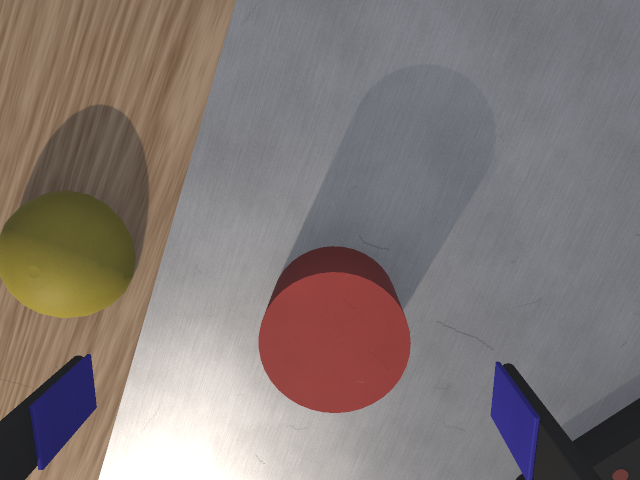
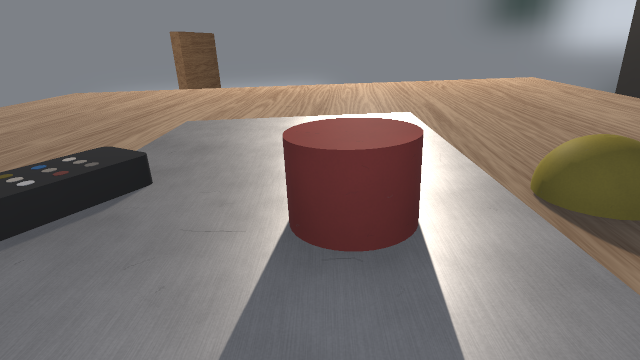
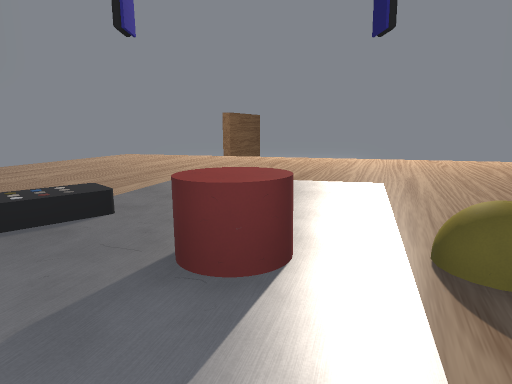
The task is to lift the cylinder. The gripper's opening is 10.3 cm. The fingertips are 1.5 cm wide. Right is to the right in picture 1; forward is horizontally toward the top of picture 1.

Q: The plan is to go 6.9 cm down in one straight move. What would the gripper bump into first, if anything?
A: Nothing
